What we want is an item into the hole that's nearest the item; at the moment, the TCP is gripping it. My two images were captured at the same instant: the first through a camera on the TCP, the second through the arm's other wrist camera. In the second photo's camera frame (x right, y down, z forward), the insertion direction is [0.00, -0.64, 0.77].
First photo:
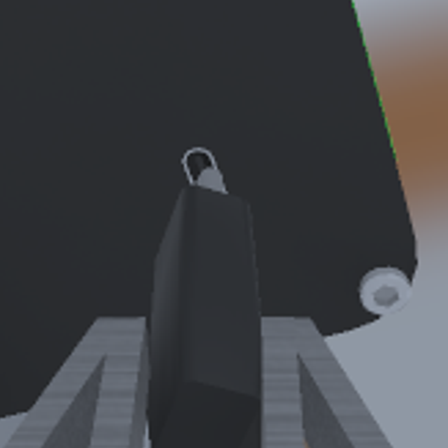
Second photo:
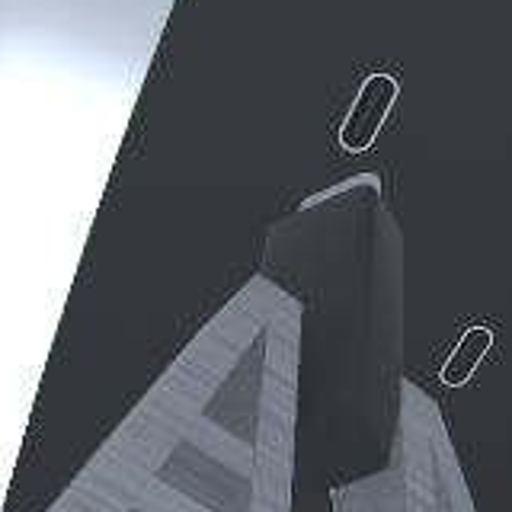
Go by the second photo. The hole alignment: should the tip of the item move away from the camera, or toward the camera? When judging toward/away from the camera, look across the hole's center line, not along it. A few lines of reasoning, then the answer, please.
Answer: The second photo: tip at (340, 195), hole at (368, 113)
The first photo: tip at (201, 200), hole at (206, 182)
Let g be the gap along the axis, d the offset away from the second photo's camera, and s the offset to the right in the second photo
s ≈ -2.7 mm
In the second photo it looks 7.8 mm out along the axis: 0.41 g + 0.91 d + 0.03 s = 7.8
In the first photo it looks 2.0 mm out along the axis: 0.47 g - 0.62 d + 0.64 s = 2.0
Solving: g = 12.1 mm, d = 3.2 mm
=> Toward

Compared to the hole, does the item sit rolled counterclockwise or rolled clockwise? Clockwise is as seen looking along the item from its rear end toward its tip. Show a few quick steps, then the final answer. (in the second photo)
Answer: Across its tip, its midline runs from (302, 212) to (378, 178)
Matched to the hole, that would run from (323, 229) to (358, 160)
So it's rolled about 38° clockwise
=> Clockwise

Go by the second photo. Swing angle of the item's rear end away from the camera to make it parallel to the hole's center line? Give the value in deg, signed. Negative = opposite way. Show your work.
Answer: If it were straight, the item would be seen about 29° from end-on
It's seen about 28° from end-on
Its rear end leans 29 - 28 = 1° toward the camera, so its tip points away from the camera
=> 1

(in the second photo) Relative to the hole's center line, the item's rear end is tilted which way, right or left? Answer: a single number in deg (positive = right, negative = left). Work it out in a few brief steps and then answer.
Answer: Tip at (340, 195)
30 mm back along its center line: (319, 391)
If it were straight, that would be at (334, 397)
The difference has a component of 14.8 px left
At about 13.93 px/mm, that's 14.8 / 13.93 = 1.1 mm
Its rear end leans asin(1.1 / 30) = 2° that way, so its tip points right
=> -2

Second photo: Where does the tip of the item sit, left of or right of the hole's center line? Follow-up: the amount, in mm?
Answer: 2.7 mm left

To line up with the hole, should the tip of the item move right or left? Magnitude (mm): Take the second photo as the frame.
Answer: 2.7 mm right

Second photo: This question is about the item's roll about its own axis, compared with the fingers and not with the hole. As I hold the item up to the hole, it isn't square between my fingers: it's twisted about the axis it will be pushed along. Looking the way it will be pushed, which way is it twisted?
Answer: Clockwise

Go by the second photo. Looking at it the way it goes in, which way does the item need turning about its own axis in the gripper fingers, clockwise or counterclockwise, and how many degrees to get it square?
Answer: 20° counterclockwise

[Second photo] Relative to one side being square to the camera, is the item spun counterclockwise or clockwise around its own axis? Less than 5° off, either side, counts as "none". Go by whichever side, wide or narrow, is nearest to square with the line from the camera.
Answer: Counterclockwise
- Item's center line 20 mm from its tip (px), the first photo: (202, 304)
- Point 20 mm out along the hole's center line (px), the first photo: (200, 271)
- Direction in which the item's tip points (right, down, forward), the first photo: [-0.04, -0.63, 0.78]
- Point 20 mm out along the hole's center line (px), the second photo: (369, 207)
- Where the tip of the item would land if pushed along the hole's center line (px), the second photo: (342, 140)
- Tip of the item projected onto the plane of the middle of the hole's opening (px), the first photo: (205, 151)

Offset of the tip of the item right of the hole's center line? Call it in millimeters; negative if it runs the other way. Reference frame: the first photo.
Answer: -0.4
